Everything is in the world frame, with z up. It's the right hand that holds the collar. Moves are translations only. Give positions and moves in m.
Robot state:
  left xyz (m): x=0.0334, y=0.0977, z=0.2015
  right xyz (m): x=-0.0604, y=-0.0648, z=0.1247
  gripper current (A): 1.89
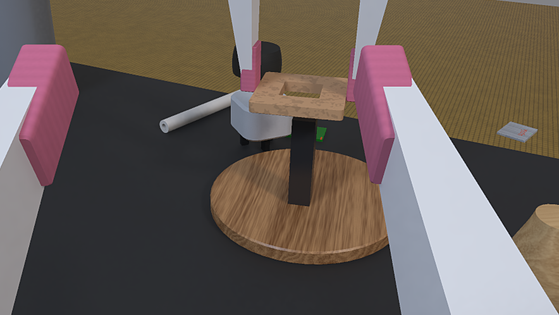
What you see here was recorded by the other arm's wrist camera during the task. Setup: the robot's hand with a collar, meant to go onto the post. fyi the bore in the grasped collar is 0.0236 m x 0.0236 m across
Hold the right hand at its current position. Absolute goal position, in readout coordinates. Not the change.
x=-0.0604, y=-0.0648, z=0.1247

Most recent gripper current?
1.89 A
